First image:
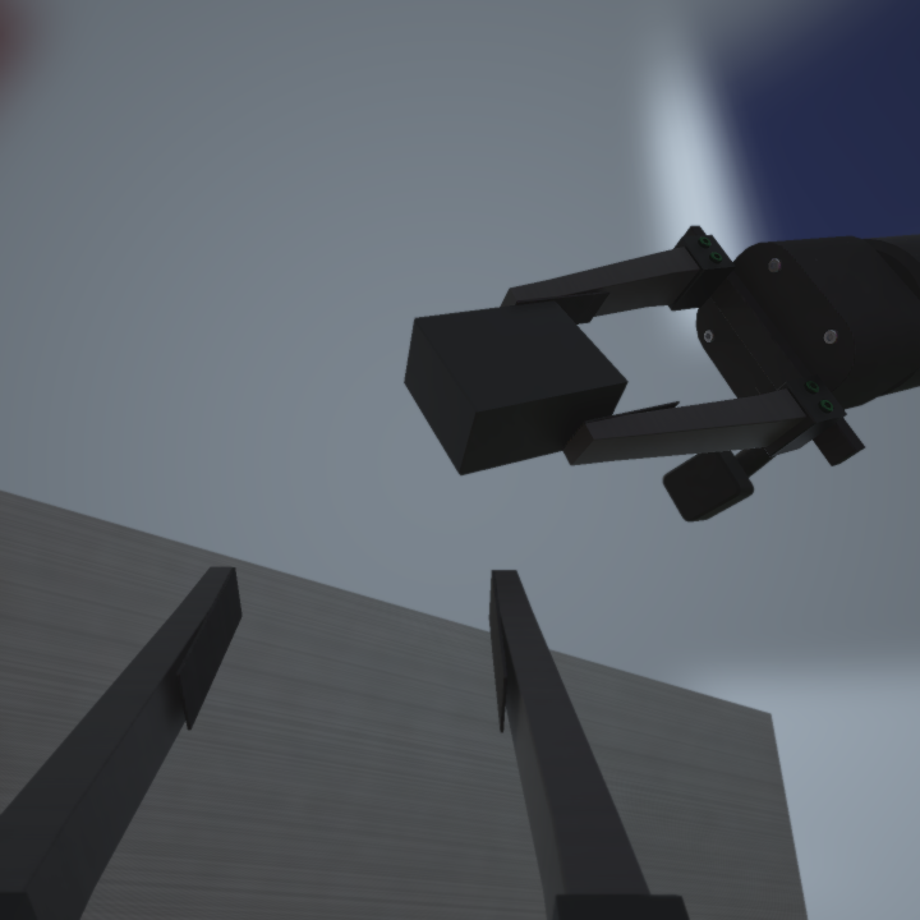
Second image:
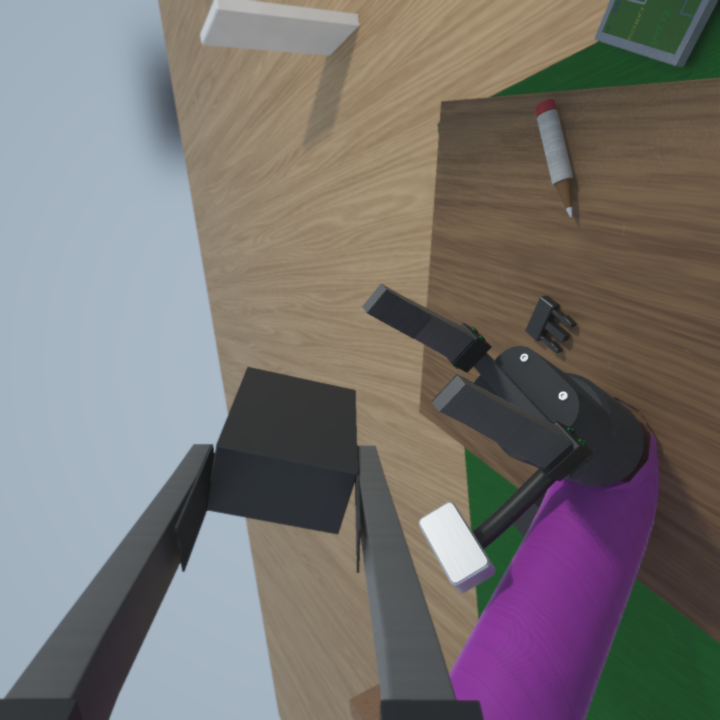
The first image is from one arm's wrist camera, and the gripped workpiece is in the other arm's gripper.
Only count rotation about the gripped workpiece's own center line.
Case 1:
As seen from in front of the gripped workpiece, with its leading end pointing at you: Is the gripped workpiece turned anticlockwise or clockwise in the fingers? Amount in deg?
Anticlockwise, 13.1°
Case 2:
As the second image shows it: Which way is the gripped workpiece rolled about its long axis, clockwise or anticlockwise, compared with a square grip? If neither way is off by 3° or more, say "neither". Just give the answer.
Clockwise
